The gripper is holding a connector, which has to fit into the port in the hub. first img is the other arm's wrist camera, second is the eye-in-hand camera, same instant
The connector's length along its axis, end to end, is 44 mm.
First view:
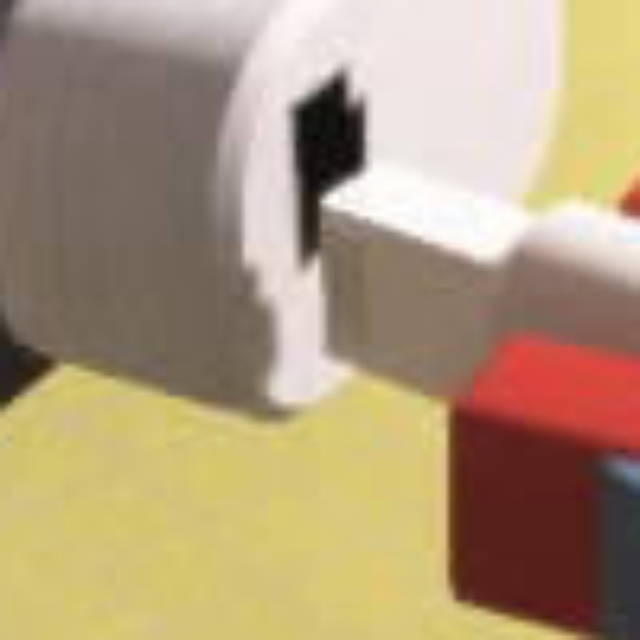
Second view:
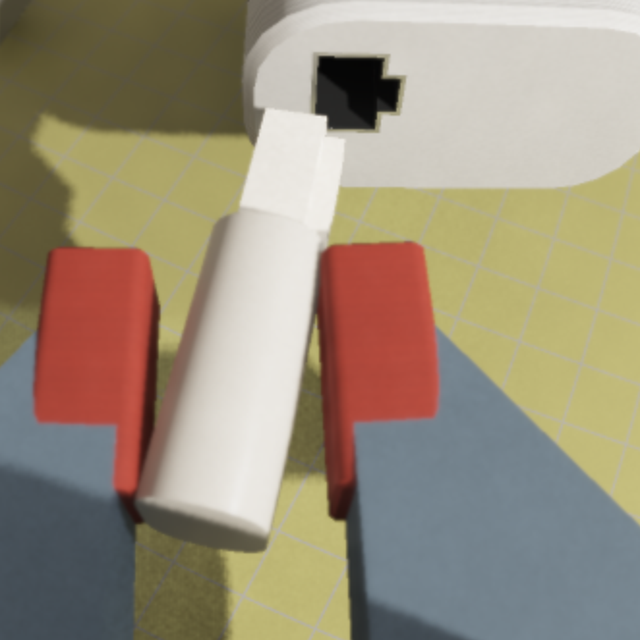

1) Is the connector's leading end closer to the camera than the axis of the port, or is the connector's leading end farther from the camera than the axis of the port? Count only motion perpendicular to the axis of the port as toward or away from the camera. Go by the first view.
Closer
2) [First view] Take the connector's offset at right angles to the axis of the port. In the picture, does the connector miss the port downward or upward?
It misses downward in the picture.
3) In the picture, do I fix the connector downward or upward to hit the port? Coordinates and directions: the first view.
Fix it upward in the picture.
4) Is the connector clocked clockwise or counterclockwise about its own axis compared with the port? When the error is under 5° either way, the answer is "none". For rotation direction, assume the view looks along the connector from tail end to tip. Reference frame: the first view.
none
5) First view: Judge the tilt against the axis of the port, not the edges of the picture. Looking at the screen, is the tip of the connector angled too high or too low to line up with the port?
Too high
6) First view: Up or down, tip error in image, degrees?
Up 5°
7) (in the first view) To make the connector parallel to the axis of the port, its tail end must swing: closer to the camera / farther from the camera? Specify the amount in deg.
8° farther
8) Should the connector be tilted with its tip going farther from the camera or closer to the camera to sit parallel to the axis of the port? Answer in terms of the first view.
Closer
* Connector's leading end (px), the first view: [350, 258]
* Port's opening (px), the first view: [322, 168]
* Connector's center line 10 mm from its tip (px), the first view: [473, 304]
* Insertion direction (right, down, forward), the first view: [-0.82, -0.15, 0.55]
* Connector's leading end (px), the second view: [295, 144]
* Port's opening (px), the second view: [348, 94]
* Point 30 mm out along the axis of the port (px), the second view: [354, 330]
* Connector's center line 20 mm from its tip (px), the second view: [259, 297]
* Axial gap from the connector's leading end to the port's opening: 5.3 mm
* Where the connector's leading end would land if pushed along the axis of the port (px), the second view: [296, 109]
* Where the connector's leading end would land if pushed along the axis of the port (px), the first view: [281, 240]
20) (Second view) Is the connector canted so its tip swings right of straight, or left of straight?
Right
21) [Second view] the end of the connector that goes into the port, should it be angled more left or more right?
left
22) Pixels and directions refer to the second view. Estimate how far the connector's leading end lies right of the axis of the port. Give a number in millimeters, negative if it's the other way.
-6.0
